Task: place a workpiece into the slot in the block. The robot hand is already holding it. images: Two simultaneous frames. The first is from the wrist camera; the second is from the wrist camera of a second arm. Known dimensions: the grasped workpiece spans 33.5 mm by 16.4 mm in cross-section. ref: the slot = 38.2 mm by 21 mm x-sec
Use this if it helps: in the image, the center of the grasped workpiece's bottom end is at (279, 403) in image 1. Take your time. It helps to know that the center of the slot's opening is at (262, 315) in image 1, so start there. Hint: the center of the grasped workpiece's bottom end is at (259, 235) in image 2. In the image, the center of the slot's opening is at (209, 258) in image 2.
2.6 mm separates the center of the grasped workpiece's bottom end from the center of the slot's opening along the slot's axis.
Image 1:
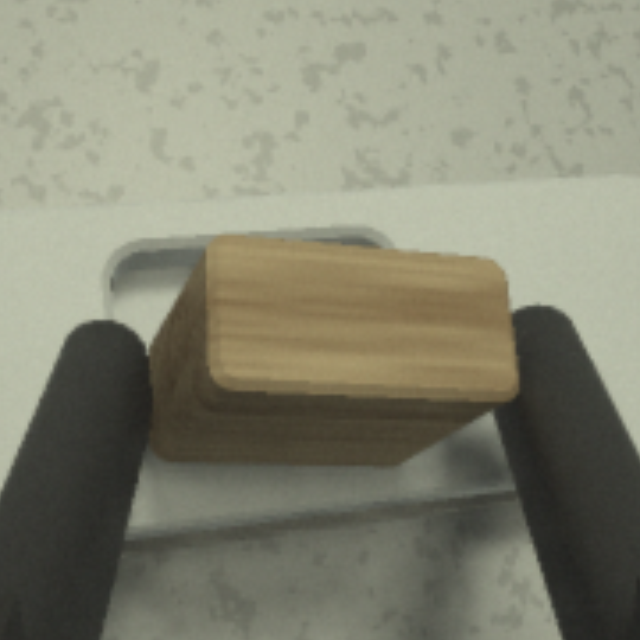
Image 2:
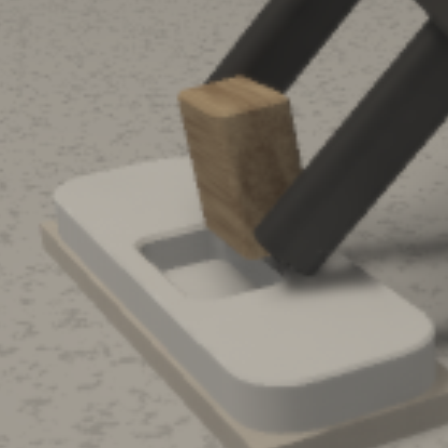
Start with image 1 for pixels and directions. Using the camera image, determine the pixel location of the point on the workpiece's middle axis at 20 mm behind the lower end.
(332, 352)
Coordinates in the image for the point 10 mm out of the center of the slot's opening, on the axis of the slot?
(276, 293)
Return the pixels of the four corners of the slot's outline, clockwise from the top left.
(107, 250), (388, 231), (413, 379), (124, 409)
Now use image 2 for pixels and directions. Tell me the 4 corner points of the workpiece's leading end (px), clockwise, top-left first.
(208, 227), (267, 211), (313, 243), (249, 261)
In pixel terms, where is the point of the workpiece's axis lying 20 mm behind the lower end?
(241, 146)
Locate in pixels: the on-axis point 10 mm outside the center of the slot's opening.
(204, 215)
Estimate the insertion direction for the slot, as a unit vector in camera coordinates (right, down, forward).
[0.04, 0.87, 0.49]
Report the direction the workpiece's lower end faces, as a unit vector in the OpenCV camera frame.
[0.16, 0.90, 0.41]
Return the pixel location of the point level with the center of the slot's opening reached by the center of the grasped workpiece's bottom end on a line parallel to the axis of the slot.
(260, 246)
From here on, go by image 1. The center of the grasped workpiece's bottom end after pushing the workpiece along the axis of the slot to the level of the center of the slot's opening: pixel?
(275, 407)
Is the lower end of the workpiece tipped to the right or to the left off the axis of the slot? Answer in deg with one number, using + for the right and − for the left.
-7
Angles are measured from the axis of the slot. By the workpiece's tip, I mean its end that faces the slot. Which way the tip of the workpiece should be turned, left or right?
It should be turned to the right.
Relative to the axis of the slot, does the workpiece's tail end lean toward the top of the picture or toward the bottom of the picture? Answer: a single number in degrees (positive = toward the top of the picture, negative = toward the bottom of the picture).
5
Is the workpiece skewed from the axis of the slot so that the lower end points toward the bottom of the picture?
Yes
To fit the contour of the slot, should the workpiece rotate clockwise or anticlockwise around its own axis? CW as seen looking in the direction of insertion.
Anticlockwise
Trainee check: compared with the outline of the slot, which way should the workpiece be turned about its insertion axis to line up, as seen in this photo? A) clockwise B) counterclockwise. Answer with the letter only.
B
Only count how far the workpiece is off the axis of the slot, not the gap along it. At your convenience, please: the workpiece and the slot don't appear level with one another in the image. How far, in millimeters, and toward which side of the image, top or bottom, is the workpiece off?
Toward the bottom, 12 mm
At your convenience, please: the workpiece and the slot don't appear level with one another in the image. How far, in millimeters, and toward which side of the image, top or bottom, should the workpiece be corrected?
Toward the top, 12 mm
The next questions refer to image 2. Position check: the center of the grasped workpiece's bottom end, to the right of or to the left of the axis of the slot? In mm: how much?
Right, 11 mm
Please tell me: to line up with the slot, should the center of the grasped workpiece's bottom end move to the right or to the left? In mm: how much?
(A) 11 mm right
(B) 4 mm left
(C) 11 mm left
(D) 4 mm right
C
